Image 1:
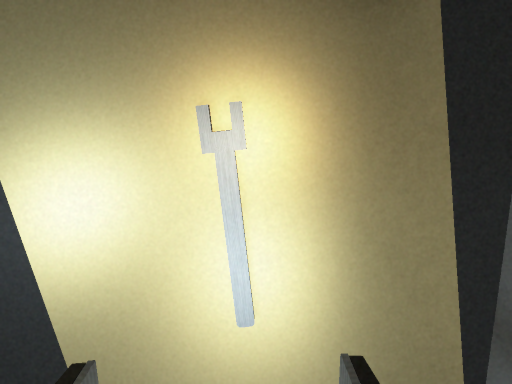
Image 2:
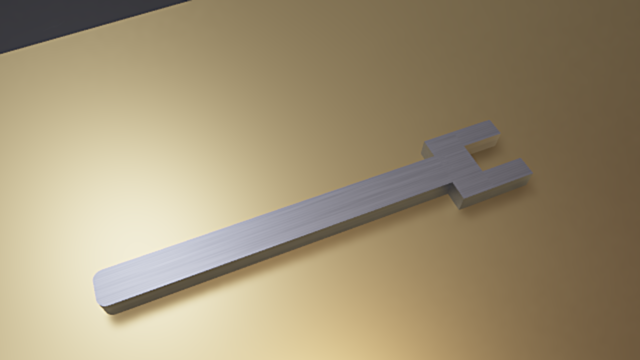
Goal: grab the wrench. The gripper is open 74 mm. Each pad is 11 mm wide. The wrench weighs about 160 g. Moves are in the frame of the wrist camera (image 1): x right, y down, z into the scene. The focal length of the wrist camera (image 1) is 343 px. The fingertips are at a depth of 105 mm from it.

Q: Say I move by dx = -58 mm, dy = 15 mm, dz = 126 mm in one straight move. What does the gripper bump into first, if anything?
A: Nothing

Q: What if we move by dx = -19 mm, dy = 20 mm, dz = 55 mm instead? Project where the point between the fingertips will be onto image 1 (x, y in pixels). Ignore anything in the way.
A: (191, 352)
